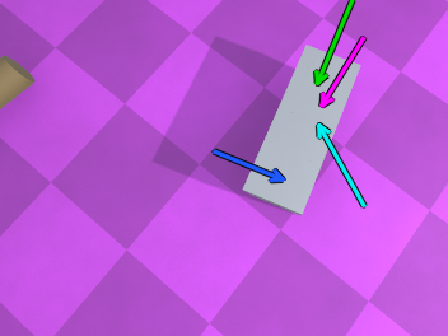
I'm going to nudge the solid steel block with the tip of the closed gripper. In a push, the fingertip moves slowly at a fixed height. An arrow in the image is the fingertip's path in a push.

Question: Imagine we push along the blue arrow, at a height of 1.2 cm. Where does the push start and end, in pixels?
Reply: From (214, 151) to (282, 179)

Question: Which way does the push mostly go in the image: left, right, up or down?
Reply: right

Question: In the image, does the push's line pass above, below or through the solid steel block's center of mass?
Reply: Below it

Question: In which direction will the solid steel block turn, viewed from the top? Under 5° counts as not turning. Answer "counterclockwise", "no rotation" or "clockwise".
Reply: counterclockwise
